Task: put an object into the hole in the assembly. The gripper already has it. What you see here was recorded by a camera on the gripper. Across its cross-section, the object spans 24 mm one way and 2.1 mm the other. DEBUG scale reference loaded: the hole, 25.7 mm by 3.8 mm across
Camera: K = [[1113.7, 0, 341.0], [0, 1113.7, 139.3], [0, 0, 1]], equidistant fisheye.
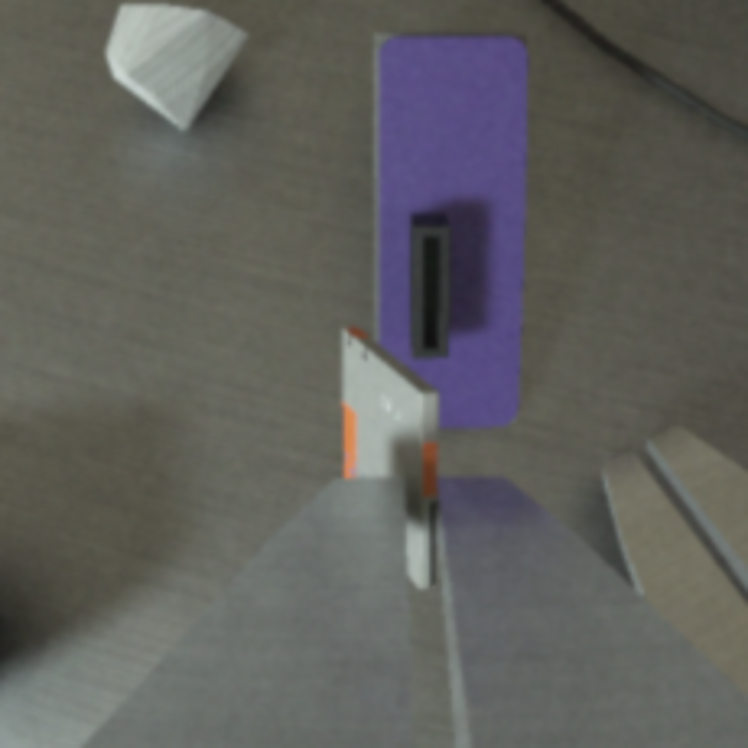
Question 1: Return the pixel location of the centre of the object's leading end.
(350, 411)
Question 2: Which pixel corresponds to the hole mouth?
(431, 293)
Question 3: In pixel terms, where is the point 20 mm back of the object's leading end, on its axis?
(396, 458)
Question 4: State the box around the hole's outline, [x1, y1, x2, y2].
[422, 236, 441, 349]
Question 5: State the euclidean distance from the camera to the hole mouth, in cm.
24.2 cm
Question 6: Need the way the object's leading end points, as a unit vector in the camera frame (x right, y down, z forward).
[-0.27, -0.06, 0.96]
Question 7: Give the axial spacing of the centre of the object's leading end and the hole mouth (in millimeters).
88.4 mm
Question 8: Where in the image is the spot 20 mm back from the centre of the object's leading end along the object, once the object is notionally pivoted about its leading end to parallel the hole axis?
(350, 473)
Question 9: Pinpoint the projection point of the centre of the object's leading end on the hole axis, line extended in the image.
(471, 467)
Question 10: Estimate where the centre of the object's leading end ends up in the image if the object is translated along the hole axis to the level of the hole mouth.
(353, 254)
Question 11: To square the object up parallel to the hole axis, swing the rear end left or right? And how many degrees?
left, 17°
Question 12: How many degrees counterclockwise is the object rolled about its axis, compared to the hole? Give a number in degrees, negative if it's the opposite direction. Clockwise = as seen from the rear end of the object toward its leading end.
0
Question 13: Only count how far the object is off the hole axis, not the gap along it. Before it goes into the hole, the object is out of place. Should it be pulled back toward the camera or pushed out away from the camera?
Pushed out
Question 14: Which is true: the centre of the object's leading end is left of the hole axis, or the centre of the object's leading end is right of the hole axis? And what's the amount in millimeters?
left, 15.8 mm
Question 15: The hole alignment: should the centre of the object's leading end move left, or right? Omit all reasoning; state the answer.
right
